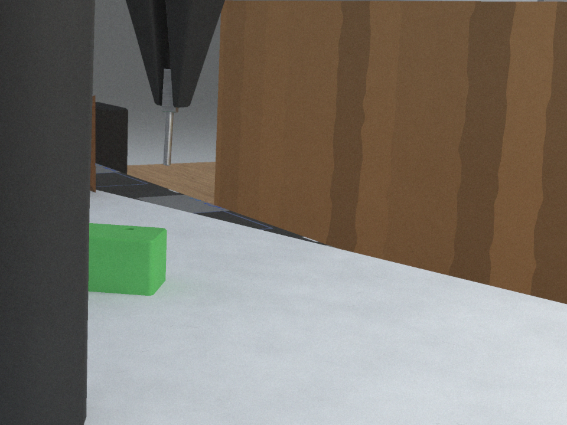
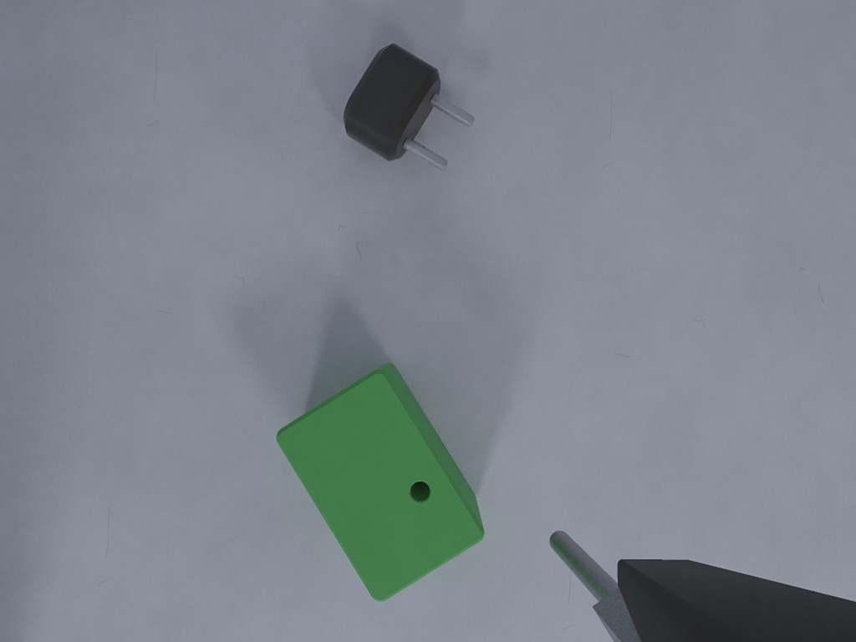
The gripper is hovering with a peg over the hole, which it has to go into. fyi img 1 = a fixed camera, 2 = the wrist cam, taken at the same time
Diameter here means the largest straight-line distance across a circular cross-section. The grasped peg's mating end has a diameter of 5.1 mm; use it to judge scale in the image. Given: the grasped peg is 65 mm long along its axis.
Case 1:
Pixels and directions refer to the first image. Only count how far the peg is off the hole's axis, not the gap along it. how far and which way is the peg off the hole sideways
25 mm right
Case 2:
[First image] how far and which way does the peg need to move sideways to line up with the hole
25 mm left
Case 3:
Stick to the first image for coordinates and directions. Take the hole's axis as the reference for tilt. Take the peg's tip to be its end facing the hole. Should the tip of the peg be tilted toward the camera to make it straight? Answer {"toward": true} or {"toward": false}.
{"toward": false}
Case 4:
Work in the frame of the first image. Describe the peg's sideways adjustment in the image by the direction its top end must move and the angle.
Left, 2°
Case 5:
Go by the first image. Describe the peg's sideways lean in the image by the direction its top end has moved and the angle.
Right, 2°
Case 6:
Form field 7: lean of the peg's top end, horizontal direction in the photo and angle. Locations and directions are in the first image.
Right, 2°
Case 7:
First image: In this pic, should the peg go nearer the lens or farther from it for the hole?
Nearer
